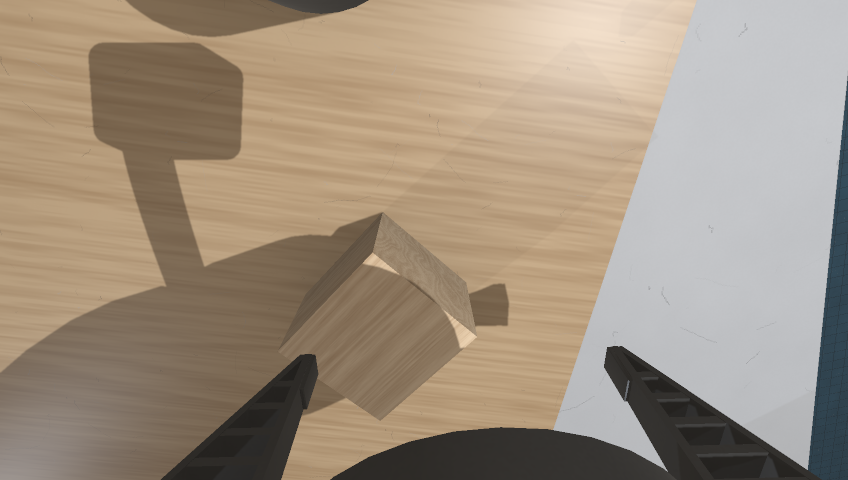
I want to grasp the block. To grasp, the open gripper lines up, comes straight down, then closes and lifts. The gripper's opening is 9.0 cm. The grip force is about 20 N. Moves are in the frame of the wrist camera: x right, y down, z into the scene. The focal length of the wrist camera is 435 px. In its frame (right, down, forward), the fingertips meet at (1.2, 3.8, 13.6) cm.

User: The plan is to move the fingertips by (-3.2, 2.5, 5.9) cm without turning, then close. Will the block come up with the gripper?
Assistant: No

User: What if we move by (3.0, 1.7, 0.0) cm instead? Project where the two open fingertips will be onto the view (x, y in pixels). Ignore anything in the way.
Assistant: (413, 417) and (701, 410)

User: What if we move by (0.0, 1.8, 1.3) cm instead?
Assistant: (326, 406) and (588, 399)

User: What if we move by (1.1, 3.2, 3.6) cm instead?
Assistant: (368, 418) and (595, 412)

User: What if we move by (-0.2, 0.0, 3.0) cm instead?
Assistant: (332, 341) and (567, 335)

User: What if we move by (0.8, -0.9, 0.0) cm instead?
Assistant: (344, 336) and (632, 329)

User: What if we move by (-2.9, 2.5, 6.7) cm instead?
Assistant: (290, 377) and (483, 372)

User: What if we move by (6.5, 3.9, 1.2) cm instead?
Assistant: (515, 467) and (780, 460)
